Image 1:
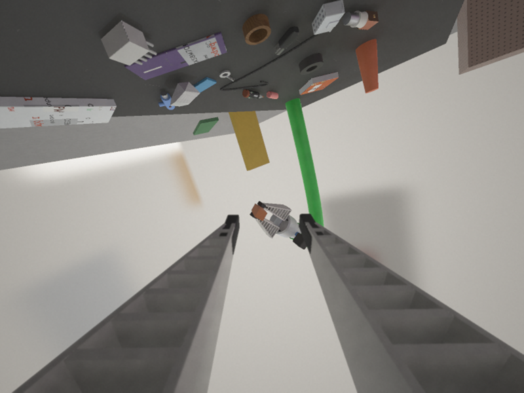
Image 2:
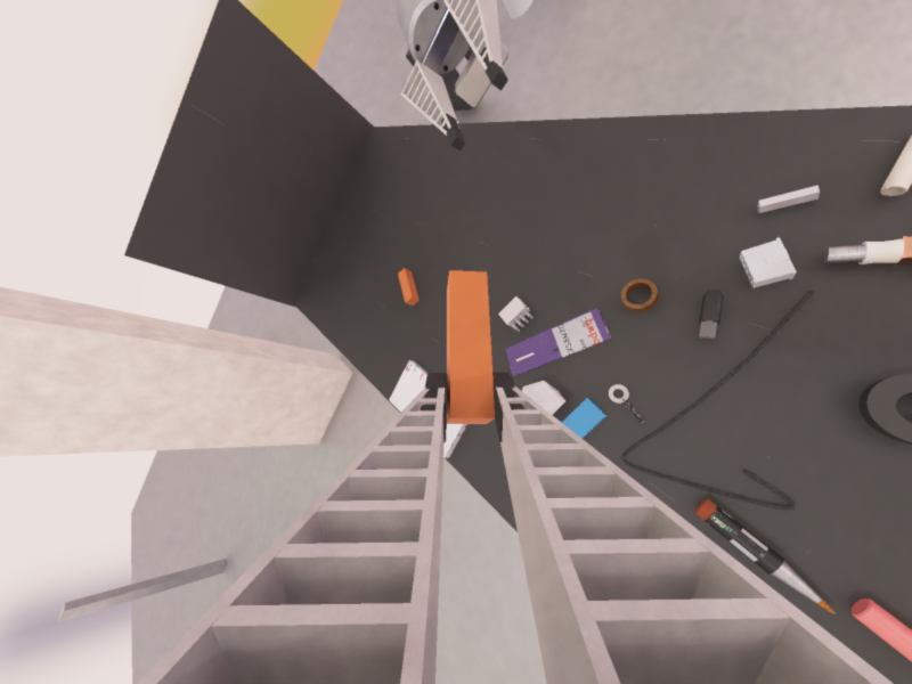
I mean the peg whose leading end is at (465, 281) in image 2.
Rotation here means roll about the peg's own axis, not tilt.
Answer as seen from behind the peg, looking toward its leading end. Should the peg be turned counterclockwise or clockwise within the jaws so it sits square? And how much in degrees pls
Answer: Counterclockwise, 5°

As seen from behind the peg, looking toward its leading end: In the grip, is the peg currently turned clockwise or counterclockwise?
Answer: Clockwise

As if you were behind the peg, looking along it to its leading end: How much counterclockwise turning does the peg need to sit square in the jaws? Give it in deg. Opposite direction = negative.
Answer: 5
